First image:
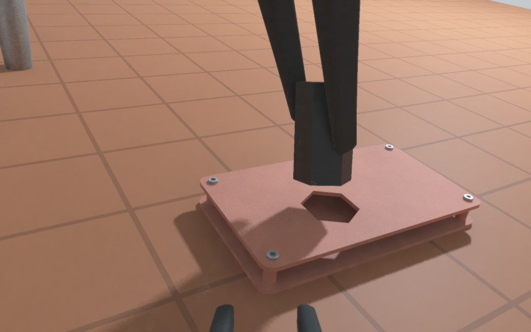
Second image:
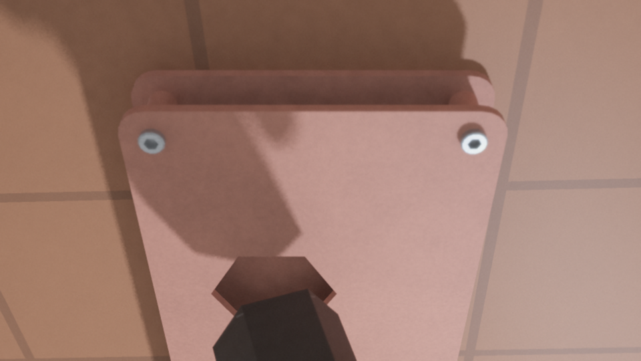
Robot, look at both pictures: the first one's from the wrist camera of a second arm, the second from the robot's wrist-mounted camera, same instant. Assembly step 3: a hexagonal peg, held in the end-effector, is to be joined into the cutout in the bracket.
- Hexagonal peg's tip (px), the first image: (322, 179)
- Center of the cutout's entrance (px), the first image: (330, 206)
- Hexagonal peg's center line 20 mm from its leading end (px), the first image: (324, 130)
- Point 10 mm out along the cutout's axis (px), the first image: (334, 186)
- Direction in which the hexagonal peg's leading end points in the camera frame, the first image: [-0.02, 0.98, 0.20]
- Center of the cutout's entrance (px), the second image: (273, 293)
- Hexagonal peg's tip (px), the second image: (276, 330)
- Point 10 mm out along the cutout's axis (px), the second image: (271, 334)
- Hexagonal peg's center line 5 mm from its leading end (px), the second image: (284, 353)
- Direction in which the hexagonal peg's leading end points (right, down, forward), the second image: [-0.31, -0.68, 0.67]
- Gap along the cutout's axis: 14 mm
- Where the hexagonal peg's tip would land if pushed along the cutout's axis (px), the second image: (279, 273)
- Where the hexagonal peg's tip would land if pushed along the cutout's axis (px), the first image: (316, 207)
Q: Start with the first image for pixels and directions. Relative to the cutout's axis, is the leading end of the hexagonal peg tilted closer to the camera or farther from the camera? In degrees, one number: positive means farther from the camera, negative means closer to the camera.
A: -16
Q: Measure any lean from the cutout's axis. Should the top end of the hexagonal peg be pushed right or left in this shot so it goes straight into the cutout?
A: Right.
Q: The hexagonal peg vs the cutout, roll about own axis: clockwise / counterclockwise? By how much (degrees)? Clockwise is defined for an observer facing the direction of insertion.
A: 0°
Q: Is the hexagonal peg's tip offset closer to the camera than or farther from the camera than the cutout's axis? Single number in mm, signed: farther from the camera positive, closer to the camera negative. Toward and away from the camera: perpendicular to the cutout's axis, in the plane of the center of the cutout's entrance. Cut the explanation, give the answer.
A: -3
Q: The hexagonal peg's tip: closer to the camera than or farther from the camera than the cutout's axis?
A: Closer
